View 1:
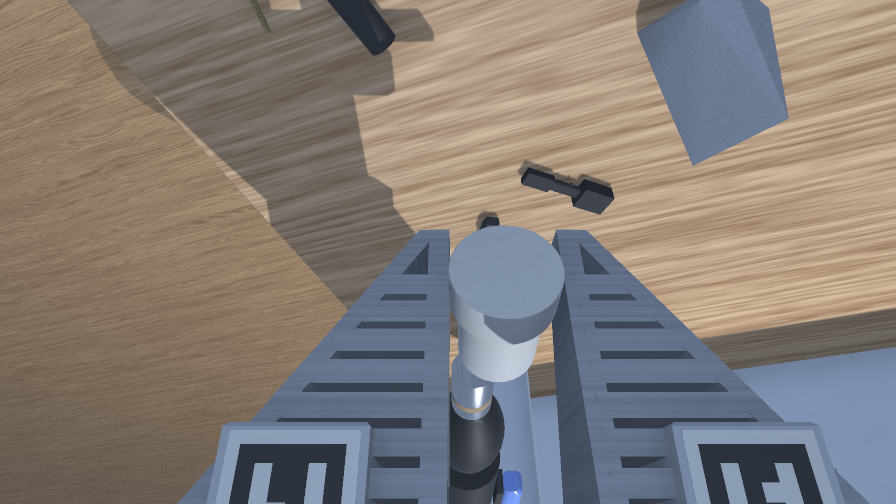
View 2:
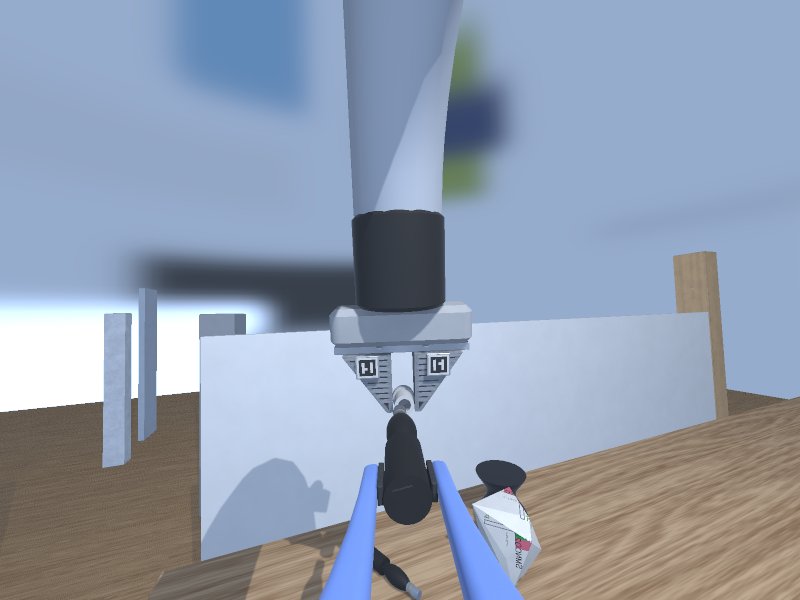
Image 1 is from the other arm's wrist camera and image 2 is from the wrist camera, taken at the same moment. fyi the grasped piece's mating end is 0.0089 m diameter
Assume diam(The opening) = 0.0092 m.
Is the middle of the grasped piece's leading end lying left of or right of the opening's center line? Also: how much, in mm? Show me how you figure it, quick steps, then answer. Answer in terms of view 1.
Tip at (473, 368), opening at (496, 346)
Gap along the axis ≈ 9.6 mm
Pushed straight in, it lands at (474, 344)
Its miss has a component of 21.5 px left
Scale that way ≈ 5.44 px/mm
Offset = 21.5 / 5.44 = 4.0 mm
Answer: left, 4.0 mm

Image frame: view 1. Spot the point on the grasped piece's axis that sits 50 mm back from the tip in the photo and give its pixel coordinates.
(468, 449)

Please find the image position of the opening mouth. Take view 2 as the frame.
(404, 405)

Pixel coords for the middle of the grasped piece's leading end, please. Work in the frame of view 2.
(399, 410)

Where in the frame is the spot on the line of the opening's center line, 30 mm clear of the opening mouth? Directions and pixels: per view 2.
(406, 421)

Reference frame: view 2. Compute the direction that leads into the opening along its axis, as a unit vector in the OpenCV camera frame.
[-0.03, 0.02, 1.00]

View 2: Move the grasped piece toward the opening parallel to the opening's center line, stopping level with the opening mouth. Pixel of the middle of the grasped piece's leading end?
(399, 406)
